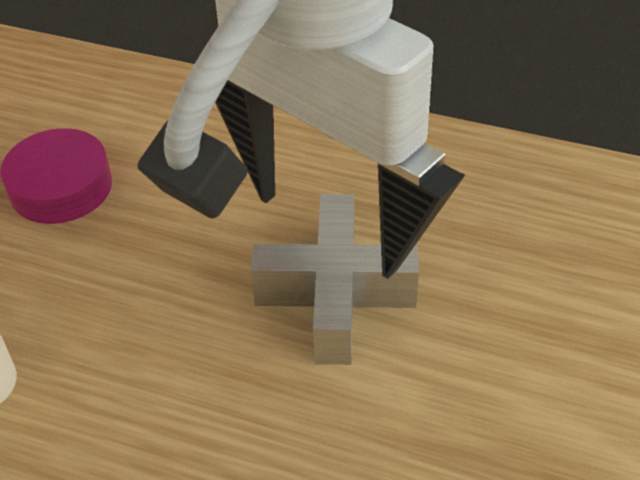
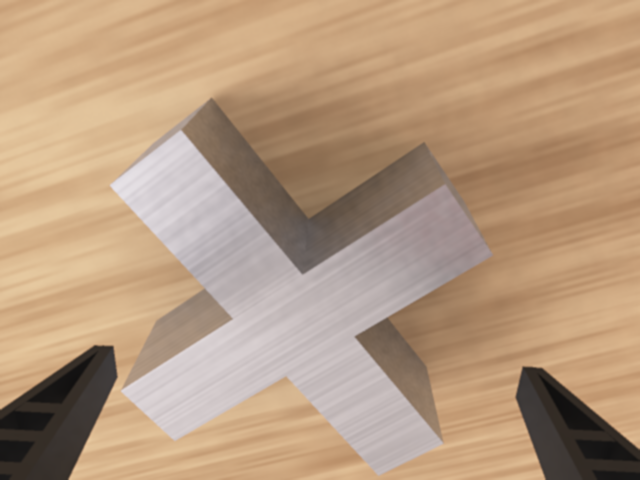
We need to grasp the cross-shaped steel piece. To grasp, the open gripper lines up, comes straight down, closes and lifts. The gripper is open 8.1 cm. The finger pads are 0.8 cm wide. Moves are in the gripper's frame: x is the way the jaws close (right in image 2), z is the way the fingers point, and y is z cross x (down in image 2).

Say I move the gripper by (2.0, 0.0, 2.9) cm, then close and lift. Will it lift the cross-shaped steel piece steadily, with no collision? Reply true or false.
false
